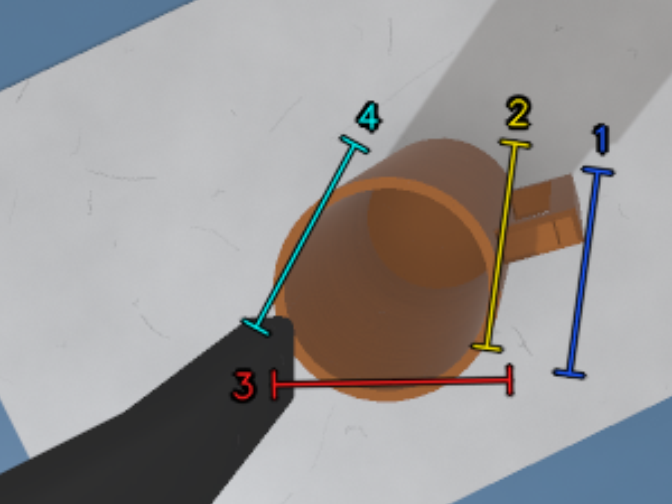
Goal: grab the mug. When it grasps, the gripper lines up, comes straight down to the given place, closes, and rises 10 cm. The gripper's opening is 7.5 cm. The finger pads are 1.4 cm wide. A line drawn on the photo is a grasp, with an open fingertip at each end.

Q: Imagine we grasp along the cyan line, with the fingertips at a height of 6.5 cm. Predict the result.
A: A finger catches its edge, and pushes it aside.
